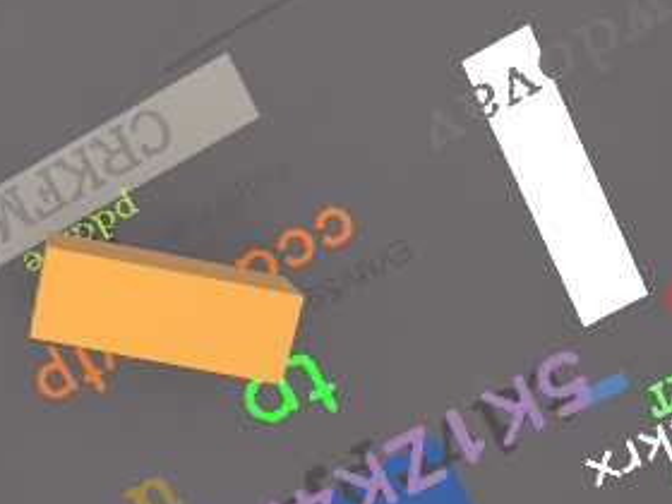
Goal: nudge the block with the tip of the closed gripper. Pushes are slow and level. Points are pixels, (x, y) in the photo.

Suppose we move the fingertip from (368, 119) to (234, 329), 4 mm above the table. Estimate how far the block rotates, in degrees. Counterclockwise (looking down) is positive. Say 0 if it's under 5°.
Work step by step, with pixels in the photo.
In the photo, it goes mostly down.
The center of mass is at (161, 305). Projected to the push's height, it's at (159, 299).
The push's line passes right of the center of mass.
Pushing down, right of the center of mass, turns it clockwise.
Answer: -31
